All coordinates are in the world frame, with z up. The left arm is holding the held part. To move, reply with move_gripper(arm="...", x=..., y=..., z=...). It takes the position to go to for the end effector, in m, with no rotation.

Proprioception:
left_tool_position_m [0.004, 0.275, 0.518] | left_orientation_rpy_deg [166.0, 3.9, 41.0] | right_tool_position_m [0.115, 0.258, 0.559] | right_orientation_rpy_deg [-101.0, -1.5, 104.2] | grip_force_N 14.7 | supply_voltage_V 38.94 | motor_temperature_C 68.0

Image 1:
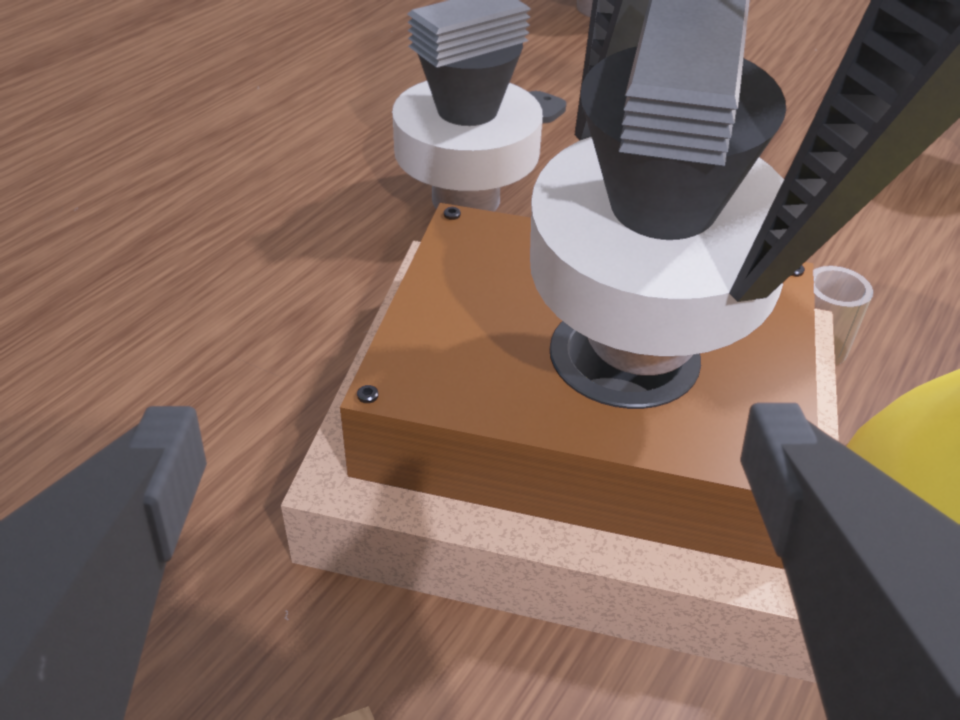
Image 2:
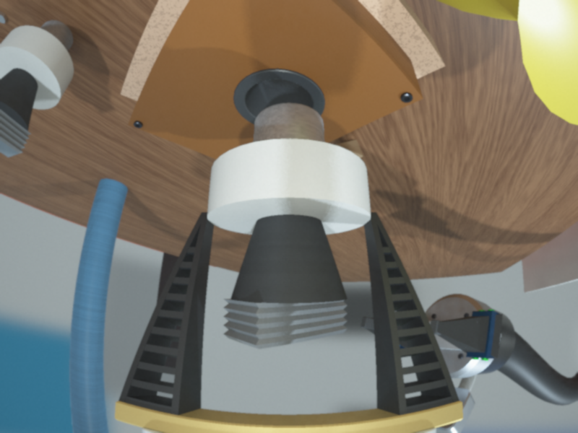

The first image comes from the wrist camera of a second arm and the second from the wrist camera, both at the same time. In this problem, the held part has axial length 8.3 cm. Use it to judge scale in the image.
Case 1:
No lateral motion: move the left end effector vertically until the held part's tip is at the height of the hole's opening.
move_gripper(arm="left", x=0.004, y=0.275, z=0.508)
